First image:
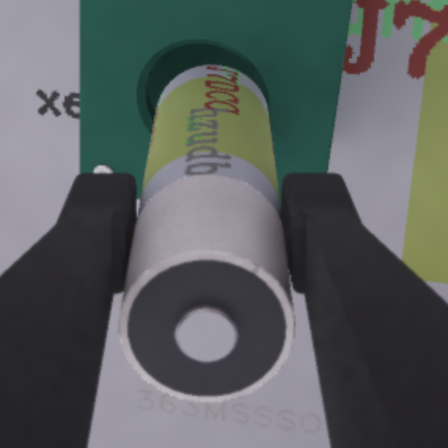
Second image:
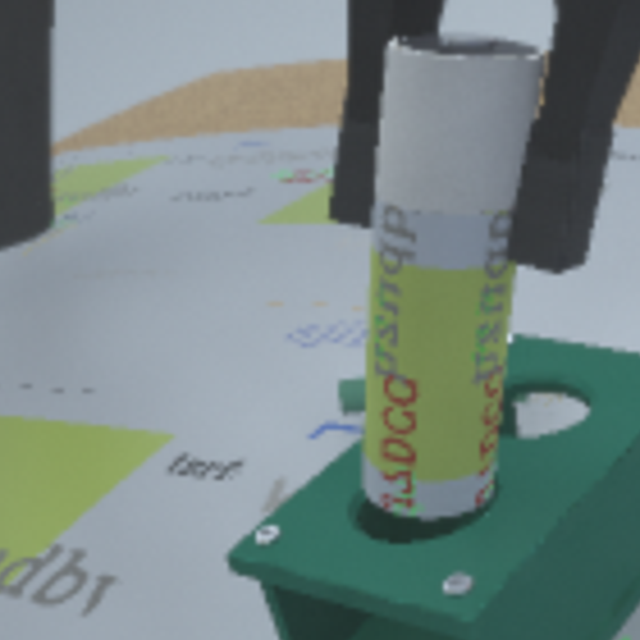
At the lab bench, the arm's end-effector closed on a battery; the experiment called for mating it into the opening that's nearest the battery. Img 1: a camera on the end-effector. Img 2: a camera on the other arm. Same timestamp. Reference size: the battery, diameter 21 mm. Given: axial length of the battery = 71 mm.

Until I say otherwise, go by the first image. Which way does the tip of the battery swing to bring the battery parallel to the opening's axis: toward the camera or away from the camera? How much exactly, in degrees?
9° toward

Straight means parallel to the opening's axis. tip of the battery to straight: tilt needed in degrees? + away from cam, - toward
-9°

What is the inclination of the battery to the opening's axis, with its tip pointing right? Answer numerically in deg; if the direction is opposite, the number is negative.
-7

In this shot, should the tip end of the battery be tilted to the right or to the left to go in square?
It should be tilted to the right.
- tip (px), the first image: (212, 118)
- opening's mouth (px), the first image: (202, 102)
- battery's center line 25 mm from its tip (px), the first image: (210, 173)
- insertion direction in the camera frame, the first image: [0.18, -0.46, 0.87]
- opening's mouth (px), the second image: (423, 497)
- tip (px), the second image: (428, 484)
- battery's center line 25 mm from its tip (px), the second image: (437, 342)
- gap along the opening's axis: 3.7 mm
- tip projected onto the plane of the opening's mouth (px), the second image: (432, 503)
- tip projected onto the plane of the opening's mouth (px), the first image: (215, 109)
